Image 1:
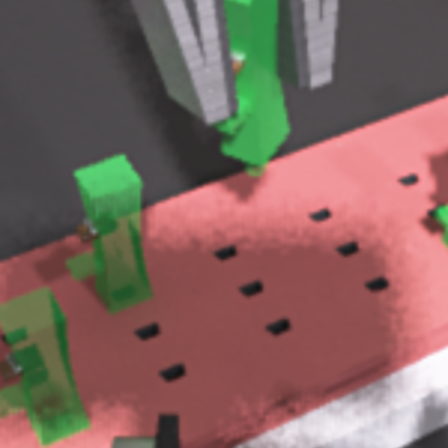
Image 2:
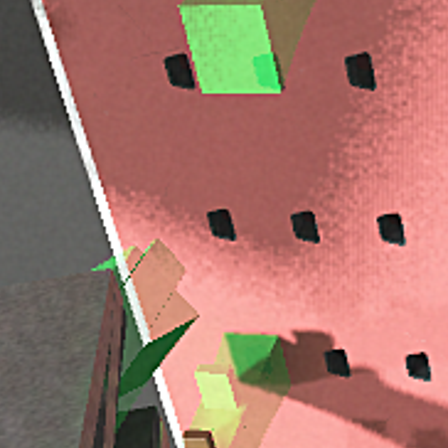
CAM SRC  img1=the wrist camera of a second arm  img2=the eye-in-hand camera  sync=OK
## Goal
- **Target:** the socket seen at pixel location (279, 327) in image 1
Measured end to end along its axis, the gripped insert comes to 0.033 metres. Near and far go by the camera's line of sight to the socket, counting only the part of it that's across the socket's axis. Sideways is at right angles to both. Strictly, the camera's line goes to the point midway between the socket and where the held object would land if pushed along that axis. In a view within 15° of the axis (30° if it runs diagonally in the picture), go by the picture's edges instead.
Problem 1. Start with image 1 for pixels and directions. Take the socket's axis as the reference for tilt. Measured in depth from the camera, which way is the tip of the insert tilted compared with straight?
Away from the camera

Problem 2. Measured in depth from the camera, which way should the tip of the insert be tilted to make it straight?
Toward the camera

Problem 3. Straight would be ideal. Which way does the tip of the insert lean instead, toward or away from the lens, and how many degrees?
Away from the lens, 3.0°

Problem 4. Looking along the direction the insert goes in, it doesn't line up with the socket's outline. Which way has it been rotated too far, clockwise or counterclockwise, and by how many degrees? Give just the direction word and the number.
counterclockwise 31.1

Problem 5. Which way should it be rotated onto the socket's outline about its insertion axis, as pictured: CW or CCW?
CW

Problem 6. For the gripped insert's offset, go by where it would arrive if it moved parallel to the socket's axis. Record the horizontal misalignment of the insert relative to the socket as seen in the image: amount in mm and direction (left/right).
4.4 mm left

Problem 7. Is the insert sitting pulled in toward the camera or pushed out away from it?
Pushed out away from the camera, 8.0 mm.

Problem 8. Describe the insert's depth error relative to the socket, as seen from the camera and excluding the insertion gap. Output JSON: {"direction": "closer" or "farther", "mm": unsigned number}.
{"direction": "farther", "mm": 8.0}

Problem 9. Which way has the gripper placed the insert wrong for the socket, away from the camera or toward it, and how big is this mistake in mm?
Away from the camera, 8.0 mm.

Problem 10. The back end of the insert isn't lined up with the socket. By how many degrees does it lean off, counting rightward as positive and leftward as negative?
-4.8°
